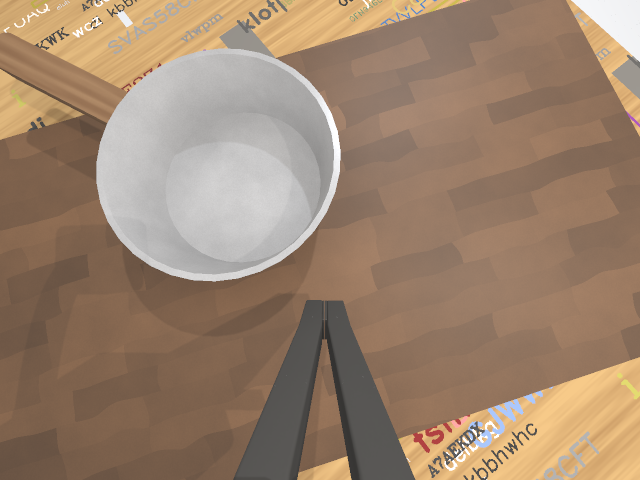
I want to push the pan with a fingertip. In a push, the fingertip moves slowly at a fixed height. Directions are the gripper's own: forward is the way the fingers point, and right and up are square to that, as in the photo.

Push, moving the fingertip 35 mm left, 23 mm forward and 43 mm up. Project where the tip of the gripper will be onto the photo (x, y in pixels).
[265, 223]

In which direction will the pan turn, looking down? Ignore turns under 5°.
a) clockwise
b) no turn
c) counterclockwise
b
